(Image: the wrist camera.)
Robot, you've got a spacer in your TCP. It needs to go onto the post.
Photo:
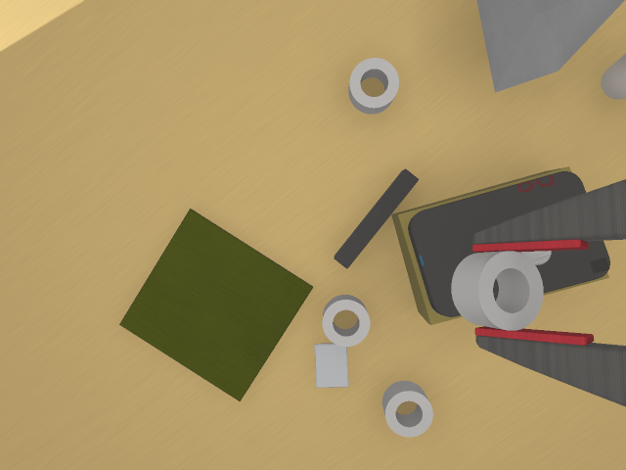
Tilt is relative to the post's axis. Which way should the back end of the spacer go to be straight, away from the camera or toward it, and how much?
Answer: Toward the camera, 22 degrees.
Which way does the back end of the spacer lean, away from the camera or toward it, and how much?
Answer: Away from the camera, 22 degrees.
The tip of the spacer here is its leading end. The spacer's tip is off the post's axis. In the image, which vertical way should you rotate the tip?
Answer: Down
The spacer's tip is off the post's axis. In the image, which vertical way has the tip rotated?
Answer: Up
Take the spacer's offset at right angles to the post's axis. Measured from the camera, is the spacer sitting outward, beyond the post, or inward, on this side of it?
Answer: Inward
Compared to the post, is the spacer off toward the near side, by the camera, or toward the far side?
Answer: Toward the near side, 24.2 mm.
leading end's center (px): [481, 288]
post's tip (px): [536, 250]
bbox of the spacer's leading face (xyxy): [450, 252, 511, 325]
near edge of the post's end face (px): [521, 251]
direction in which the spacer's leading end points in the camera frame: [-0.29, 0.08, 0.95]
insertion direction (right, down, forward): [0.08, 0.11, 0.99]
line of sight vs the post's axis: 23°
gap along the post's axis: 9.7 mm
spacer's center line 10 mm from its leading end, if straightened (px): [491, 289]
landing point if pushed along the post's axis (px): [473, 288]
